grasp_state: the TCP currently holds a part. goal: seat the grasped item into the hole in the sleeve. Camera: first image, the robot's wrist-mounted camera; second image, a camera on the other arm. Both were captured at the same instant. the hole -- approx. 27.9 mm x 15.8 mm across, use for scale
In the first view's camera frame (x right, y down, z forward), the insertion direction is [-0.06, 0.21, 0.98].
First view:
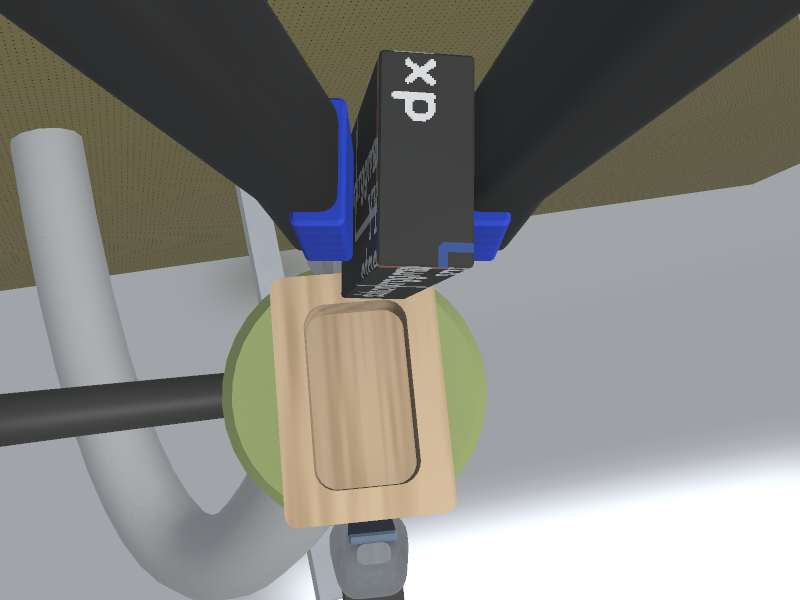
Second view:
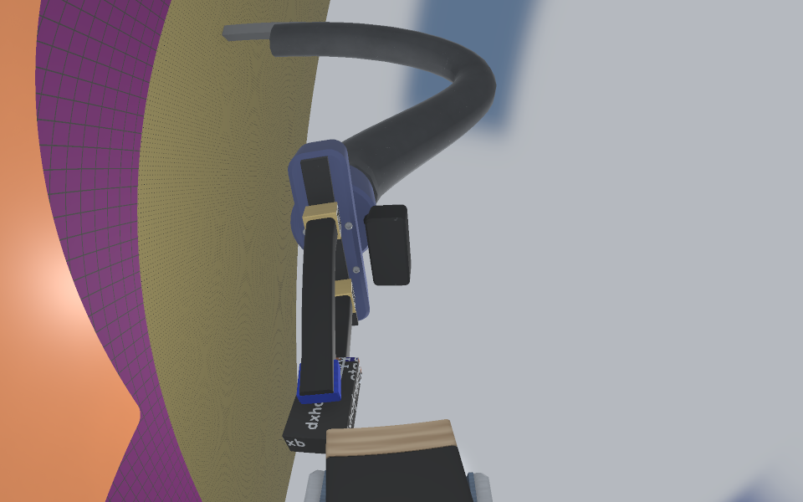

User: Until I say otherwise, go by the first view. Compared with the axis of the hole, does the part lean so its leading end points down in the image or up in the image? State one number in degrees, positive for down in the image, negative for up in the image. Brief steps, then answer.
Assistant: Leading end at (374, 226)
30 mm back along its center line: (406, 185)
If it were straight, that would be at (382, 151)
The difference has a component of 31.8 px down in the image
At about 8.1 px/mm, that's 31.8 / 8.1 = 3.9 mm
Its back end leans asin(3.9 / 30) = 7° that way, so its leading end points up in the image
Final answer: -7

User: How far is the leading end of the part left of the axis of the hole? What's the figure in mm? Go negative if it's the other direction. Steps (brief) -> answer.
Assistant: Leading end at (374, 226), hole at (361, 392)
Gap along the axis ≈ 3.5 mm
Pushed straight in, it lands at (374, 233)
Its miss has a component of 11.4 px right
Scale that way ≈ 6.52 px/mm
Offset = 11.4 / 6.52 = 1.7 mm
Final answer: -1.7

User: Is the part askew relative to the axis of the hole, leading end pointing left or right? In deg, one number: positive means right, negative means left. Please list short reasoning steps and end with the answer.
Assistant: Leading end at (374, 226)
30 mm back along its center line: (406, 185)
If it were straight, that would be at (382, 151)
The difference has a component of 24.5 px right
At about 8.55 px/mm, that's 24.5 / 8.55 = 2.9 mm
Its back end leans asin(2.9 / 30) = 6° that way, so its leading end points left
Final answer: -6

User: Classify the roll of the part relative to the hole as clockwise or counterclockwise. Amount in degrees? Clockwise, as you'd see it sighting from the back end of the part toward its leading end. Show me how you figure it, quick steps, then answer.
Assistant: Across its leading end, its midline runs from (342, 225) to (407, 227)
Matched to the hole, that would run from (342, 228) to (406, 224)
So it's rolled about 5° clockwise
Final answer: Clockwise, 5°

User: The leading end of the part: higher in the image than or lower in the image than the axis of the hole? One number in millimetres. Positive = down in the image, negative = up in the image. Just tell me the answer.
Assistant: -25.0

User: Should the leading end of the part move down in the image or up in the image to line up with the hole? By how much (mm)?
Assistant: Down, 25.0 mm

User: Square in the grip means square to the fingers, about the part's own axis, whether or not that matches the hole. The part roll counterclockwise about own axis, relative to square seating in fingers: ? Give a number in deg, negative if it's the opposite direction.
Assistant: -1

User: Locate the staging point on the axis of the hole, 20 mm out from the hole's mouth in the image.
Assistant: (363, 377)

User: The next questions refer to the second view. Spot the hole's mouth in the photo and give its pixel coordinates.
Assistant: (389, 445)

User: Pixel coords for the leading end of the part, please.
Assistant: (315, 446)

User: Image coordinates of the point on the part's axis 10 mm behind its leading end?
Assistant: (320, 424)

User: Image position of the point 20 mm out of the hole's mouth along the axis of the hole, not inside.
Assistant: (383, 399)

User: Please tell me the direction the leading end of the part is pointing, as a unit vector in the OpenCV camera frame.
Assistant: [-0.01, 0.36, -0.93]

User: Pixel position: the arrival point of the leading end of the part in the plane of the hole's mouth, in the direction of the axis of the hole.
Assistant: (315, 454)
